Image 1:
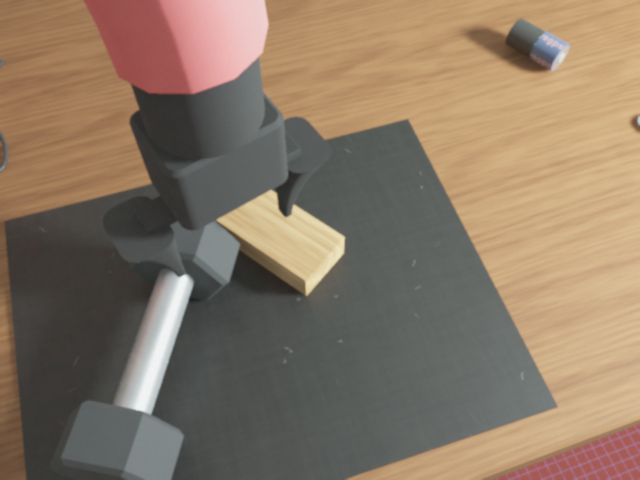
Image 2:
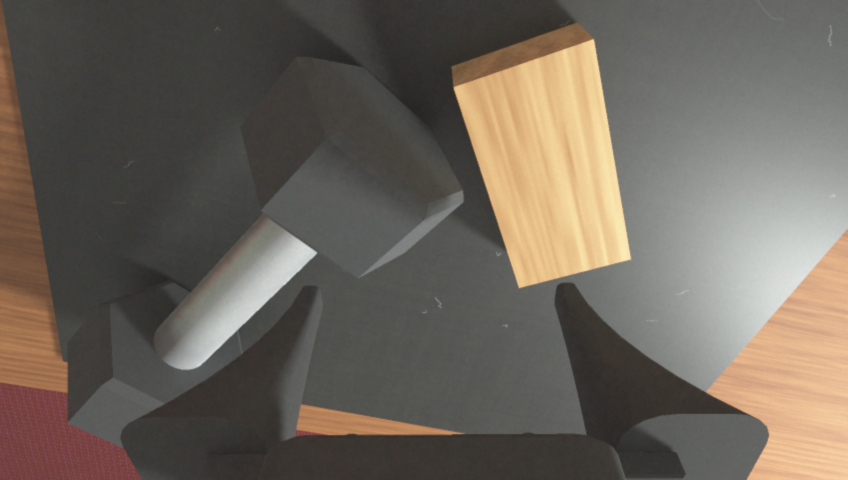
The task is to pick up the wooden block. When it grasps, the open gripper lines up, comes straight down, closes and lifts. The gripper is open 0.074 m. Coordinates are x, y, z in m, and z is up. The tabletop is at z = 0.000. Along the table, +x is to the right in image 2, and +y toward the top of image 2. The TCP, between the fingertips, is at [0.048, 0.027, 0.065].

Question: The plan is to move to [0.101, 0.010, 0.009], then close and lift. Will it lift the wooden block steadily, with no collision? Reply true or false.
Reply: true

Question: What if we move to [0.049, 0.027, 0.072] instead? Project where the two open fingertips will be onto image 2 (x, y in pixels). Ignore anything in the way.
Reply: [321, 312] and [564, 309]

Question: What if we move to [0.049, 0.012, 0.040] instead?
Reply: [339, 283] and [539, 280]

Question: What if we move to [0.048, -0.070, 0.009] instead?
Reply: [361, 370] and [507, 369]

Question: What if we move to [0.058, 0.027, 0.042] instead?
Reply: [360, 255] and [571, 252]

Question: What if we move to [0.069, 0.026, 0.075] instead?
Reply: [384, 322] and [630, 319]

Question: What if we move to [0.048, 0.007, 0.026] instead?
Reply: [343, 271] and [529, 269]

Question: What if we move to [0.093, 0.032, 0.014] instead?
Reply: [458, 201] and [649, 198]
